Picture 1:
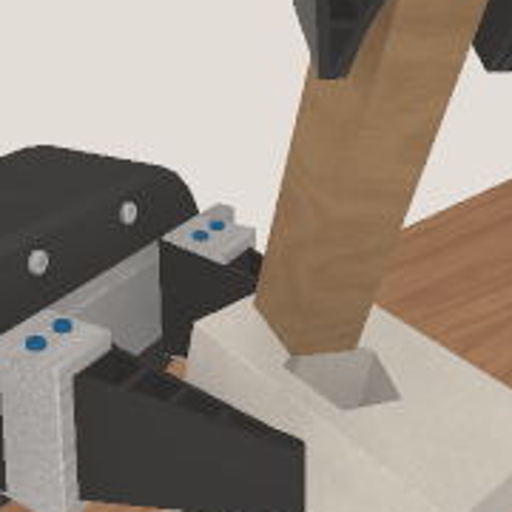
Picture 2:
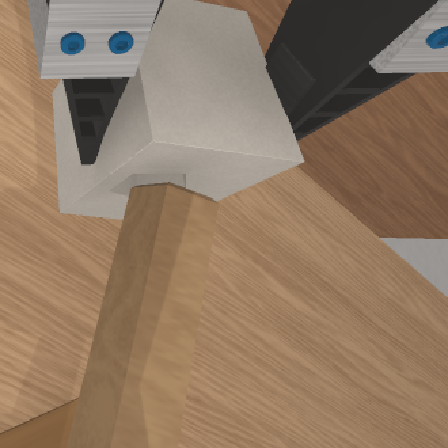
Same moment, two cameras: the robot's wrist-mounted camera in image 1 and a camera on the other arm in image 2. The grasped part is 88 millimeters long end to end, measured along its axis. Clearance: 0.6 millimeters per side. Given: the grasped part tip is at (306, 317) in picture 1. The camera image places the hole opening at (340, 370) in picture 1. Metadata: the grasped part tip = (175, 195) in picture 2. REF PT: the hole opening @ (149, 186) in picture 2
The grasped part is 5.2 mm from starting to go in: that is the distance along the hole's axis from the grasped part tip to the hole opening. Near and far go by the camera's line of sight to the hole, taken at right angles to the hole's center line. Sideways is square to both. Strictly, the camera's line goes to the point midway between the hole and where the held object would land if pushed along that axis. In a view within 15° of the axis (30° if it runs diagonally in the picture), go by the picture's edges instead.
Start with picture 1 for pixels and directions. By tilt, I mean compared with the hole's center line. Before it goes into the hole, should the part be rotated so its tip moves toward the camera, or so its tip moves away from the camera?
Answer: It should be rotated so its tip moves toward the camera.
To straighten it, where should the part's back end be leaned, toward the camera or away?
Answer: It should be leaned away from the camera.
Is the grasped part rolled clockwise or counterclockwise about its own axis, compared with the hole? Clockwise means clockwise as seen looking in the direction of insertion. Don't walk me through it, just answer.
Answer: Clockwise
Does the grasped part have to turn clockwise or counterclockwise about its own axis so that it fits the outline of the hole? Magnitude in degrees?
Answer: Counterclockwise, 12°
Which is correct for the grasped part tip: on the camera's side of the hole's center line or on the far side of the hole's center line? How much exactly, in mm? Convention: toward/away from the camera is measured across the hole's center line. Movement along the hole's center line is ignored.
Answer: Far side, 4 mm
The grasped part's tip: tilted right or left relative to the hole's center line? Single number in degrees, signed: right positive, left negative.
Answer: -3
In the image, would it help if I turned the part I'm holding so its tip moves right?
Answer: Yes
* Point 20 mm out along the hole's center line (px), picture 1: (364, 273)
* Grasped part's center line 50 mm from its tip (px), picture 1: (366, 119)
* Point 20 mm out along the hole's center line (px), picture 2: (164, 268)
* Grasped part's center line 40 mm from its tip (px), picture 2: (135, 383)
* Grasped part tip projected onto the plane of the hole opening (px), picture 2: (170, 174)
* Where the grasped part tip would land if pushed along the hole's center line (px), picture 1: (301, 341)
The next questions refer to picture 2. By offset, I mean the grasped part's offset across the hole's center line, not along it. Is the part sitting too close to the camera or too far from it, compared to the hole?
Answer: Too close
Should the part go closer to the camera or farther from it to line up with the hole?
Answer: Farther
